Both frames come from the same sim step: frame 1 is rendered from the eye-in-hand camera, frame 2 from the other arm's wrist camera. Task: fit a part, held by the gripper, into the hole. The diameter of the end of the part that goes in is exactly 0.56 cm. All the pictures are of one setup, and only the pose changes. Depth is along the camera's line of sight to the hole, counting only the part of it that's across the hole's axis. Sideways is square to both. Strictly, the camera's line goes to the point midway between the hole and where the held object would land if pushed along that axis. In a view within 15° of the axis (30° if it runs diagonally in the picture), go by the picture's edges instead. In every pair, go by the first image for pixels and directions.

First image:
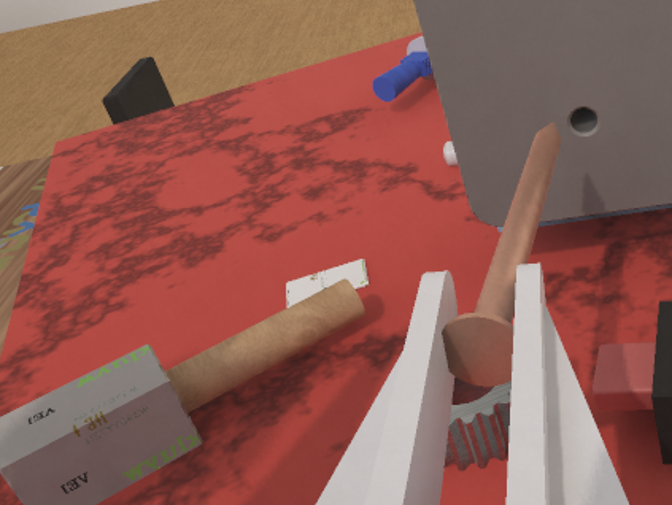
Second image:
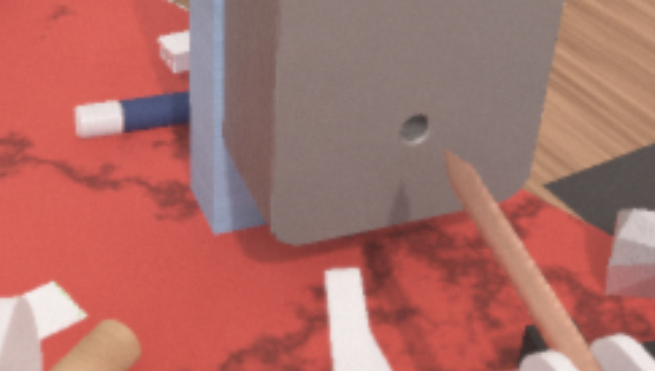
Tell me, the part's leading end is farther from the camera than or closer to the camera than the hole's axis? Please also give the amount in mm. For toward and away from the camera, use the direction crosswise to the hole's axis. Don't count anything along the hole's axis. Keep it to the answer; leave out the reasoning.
9.4 mm closer

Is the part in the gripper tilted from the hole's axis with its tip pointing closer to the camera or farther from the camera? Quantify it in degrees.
0.5 degrees closer

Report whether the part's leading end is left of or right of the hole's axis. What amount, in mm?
7.1 mm left

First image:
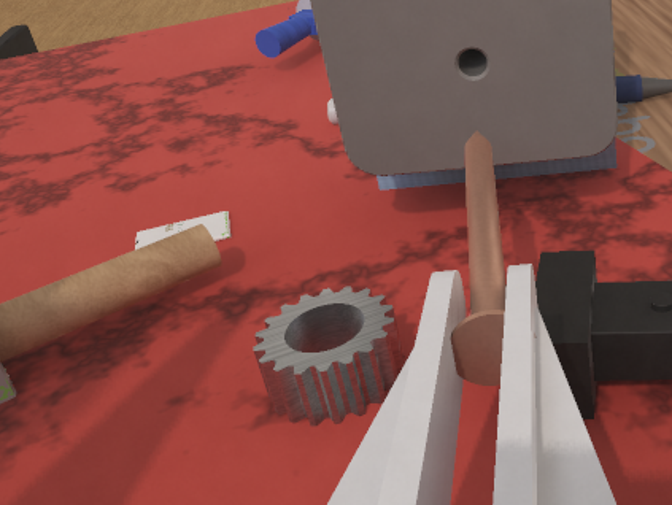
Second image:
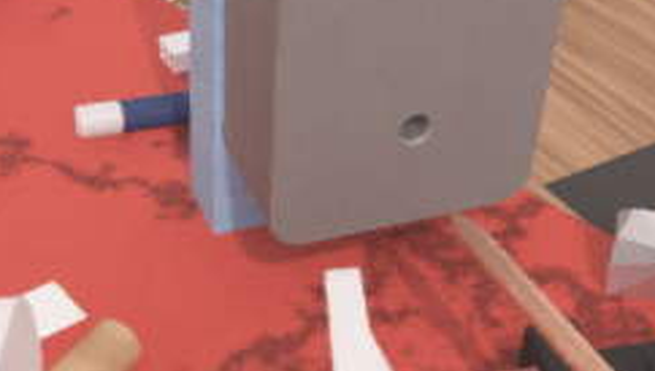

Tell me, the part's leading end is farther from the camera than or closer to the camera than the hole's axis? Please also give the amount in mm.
8.7 mm farther

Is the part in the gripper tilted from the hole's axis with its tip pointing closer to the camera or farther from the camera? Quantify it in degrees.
1.7 degrees farther

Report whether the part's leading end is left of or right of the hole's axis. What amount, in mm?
2.6 mm right

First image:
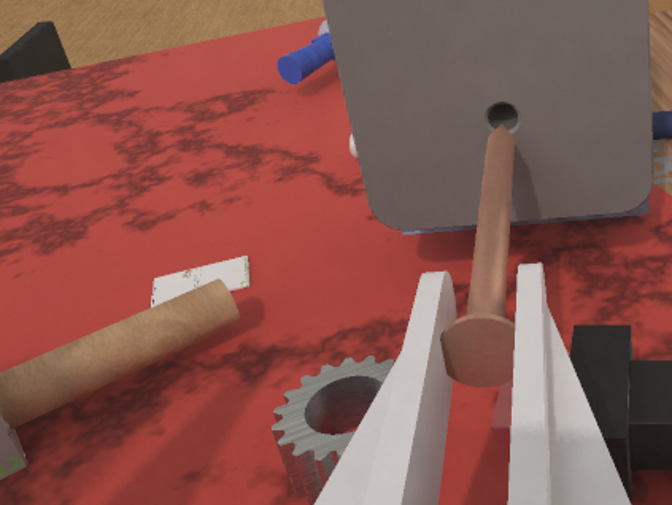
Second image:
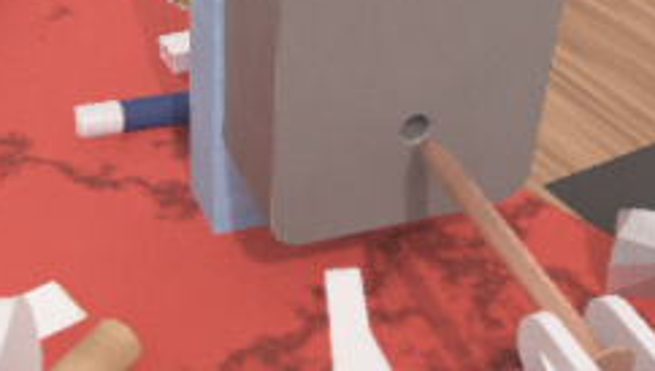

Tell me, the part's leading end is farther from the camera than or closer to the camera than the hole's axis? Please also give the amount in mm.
0.0 mm

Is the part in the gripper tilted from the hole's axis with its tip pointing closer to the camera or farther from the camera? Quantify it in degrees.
0.0 degrees

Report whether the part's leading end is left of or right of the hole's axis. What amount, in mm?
0.0 mm

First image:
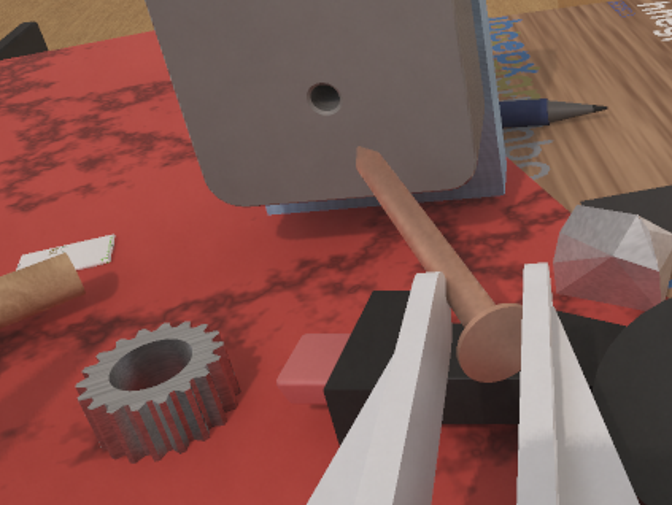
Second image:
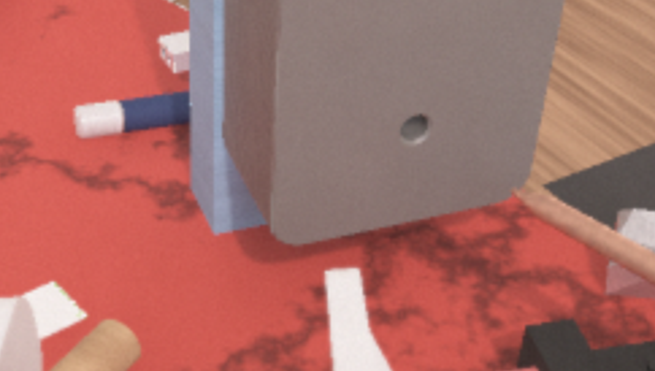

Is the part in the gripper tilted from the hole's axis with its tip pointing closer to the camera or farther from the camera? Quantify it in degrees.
15.1 degrees farther

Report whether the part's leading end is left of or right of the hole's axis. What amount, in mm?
11.2 mm right

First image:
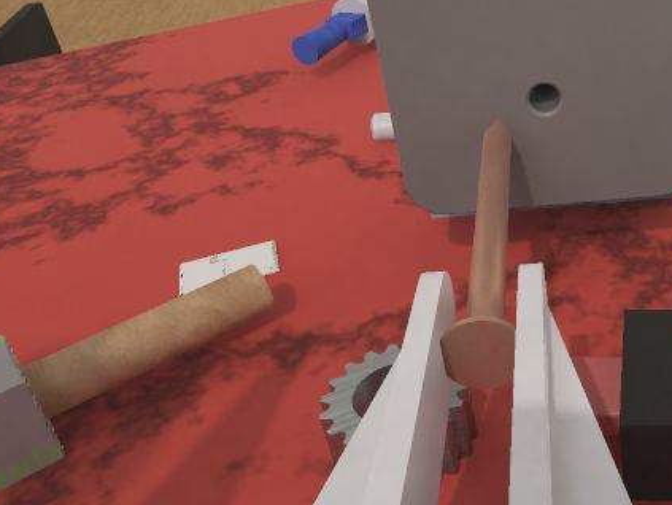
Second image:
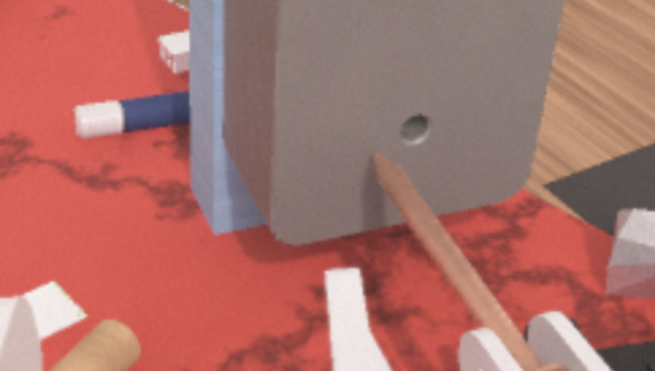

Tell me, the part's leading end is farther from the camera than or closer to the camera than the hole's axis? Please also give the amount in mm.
4.5 mm farther

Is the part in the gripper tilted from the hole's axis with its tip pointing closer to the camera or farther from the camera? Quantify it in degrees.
0.0 degrees

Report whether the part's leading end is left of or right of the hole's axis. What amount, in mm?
10.0 mm left

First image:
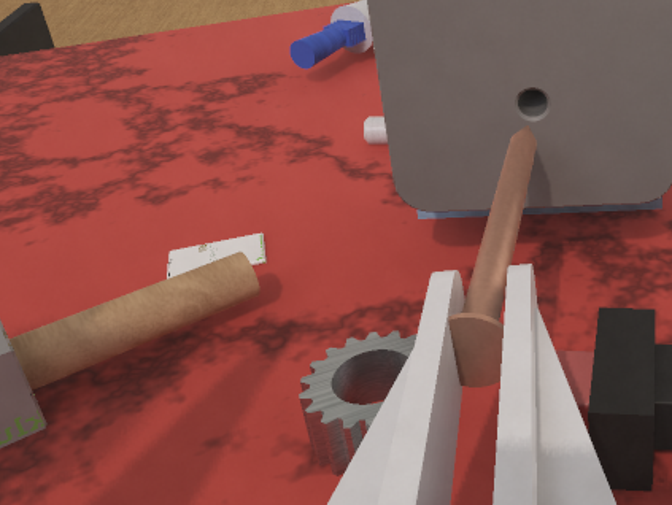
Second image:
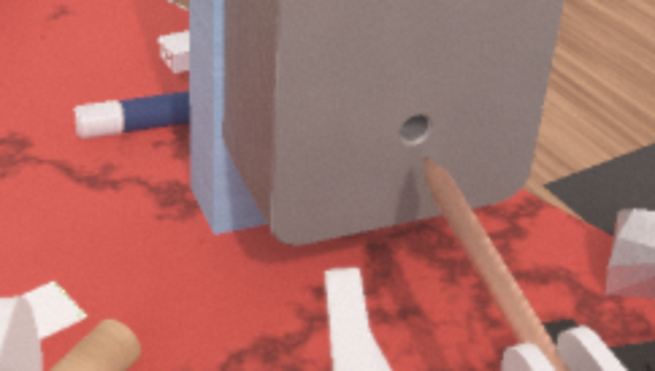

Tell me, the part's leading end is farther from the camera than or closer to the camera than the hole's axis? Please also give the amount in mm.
2.1 mm farther

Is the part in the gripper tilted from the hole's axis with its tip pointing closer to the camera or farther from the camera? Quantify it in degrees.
0.3 degrees closer

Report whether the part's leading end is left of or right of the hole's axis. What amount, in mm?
1.1 mm left
